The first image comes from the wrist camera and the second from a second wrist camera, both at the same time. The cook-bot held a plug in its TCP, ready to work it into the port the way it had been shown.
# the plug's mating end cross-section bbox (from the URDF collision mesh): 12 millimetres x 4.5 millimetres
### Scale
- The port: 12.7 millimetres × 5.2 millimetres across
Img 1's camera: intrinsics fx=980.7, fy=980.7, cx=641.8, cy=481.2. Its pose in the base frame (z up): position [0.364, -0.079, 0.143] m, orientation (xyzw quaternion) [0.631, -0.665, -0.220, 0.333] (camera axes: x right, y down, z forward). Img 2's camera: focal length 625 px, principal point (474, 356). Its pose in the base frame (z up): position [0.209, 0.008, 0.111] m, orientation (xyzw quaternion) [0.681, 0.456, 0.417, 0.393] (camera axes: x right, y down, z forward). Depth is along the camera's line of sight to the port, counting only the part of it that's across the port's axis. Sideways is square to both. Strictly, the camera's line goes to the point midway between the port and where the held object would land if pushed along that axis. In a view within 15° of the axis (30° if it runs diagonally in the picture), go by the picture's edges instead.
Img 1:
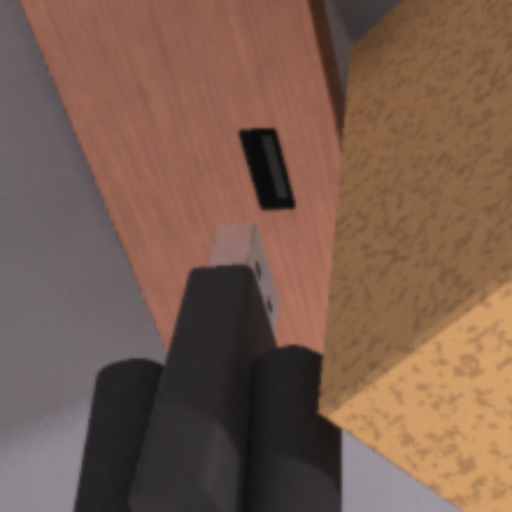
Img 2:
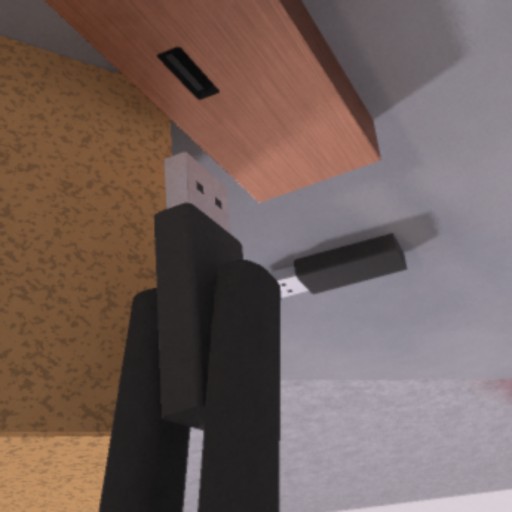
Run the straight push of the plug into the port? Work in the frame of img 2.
Yes. It's lined up and straight, so slide it straight in.

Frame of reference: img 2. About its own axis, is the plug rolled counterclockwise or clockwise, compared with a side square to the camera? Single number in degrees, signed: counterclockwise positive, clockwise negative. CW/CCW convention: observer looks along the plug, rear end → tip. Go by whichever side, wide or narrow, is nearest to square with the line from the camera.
34
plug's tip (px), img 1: (250, 263)
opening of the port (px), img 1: (268, 170)
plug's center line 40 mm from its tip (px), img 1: (206, 490)
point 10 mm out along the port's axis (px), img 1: (261, 206)
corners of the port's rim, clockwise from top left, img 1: (236, 129), (275, 127), (297, 208), (260, 211)
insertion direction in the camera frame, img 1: [-0.17, -0.71, 0.68]
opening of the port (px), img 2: (189, 74)
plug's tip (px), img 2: (196, 173)
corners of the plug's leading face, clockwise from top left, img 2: (163, 158), (185, 150), (227, 187), (206, 195)
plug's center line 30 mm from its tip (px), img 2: (206, 320)
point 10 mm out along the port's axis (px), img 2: (192, 114)
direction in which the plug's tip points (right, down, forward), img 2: [-0.21, -0.92, 0.34]
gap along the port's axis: 23.9 mm
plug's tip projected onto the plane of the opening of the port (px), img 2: (189, 74)
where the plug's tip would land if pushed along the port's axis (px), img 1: (268, 170)

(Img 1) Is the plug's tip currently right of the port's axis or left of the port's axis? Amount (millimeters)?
0.0 mm
